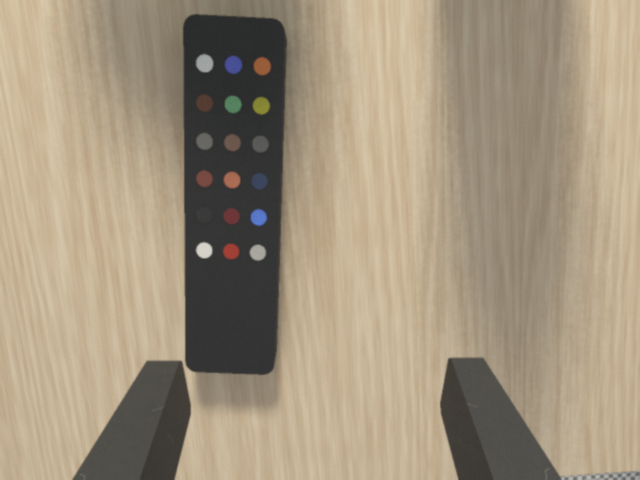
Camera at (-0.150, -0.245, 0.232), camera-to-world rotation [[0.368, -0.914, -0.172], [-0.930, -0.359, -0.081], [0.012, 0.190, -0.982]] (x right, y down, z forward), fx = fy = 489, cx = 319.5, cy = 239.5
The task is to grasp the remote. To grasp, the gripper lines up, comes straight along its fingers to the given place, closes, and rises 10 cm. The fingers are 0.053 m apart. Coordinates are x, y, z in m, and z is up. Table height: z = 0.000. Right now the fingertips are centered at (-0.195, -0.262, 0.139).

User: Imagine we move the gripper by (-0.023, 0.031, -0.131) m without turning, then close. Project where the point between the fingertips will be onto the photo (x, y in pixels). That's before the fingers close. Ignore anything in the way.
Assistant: (235, 269)

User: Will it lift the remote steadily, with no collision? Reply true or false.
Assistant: true

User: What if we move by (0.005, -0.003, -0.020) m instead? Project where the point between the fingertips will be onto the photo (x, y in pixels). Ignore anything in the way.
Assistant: (332, 331)

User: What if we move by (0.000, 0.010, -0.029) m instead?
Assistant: (281, 317)

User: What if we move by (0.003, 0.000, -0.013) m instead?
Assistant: (320, 345)

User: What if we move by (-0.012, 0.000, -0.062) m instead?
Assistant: (301, 326)
